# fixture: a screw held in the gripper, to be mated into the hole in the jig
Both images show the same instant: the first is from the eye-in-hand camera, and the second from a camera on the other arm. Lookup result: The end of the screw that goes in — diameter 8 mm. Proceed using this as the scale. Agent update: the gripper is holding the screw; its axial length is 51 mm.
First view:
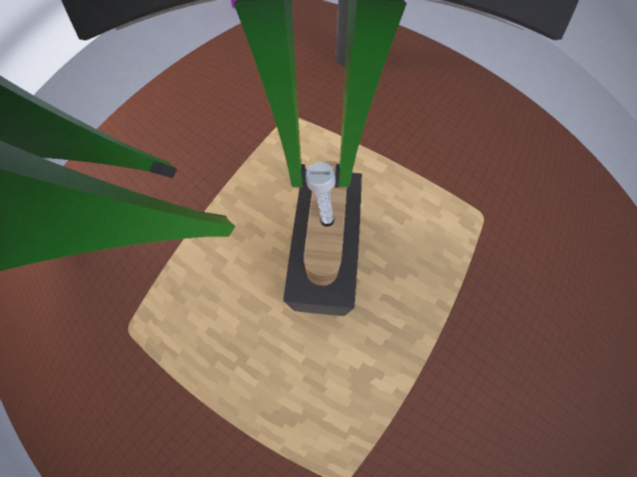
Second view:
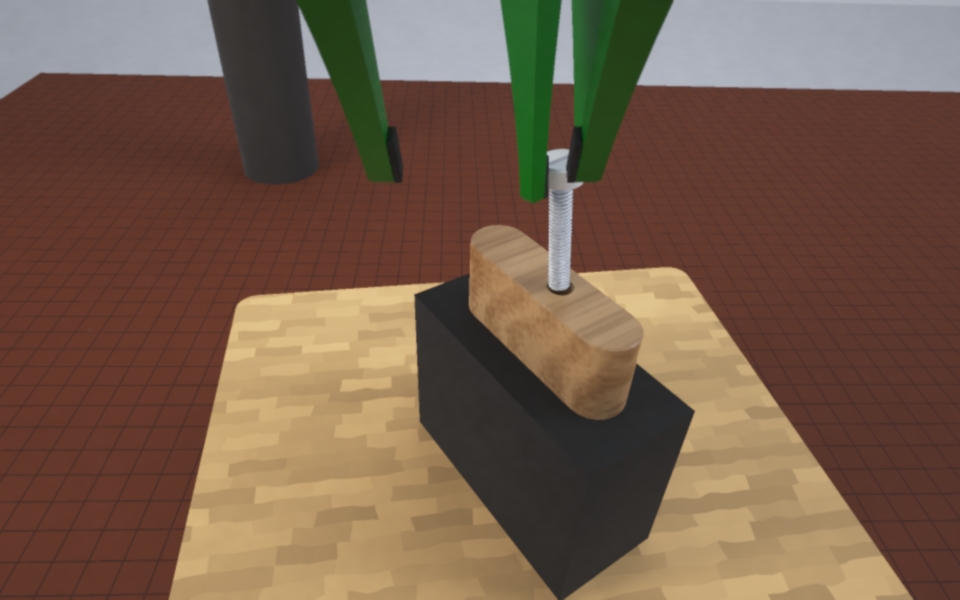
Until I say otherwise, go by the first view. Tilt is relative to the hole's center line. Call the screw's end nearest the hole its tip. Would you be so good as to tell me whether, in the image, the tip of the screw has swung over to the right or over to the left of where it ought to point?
It has swung 5° over to the right.
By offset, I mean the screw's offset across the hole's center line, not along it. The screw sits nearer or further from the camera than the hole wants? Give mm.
Further, 0.9 mm.
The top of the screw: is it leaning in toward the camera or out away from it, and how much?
Out away from the camera, 2 degrees
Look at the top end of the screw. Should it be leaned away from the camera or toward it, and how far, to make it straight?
Toward the camera, 2 degrees
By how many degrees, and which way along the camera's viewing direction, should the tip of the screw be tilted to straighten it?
2° away from the camera
